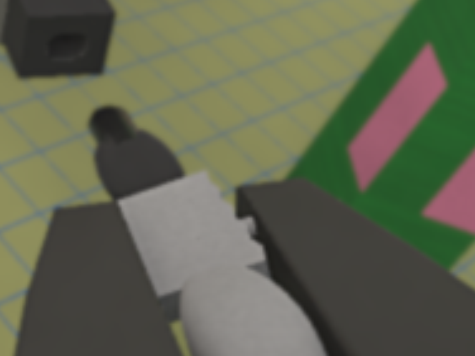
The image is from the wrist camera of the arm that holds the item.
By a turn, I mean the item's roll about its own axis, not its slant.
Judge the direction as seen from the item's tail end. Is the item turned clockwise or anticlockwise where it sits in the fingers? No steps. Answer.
anticlockwise

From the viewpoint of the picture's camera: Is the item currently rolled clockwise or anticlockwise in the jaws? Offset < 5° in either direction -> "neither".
anticlockwise
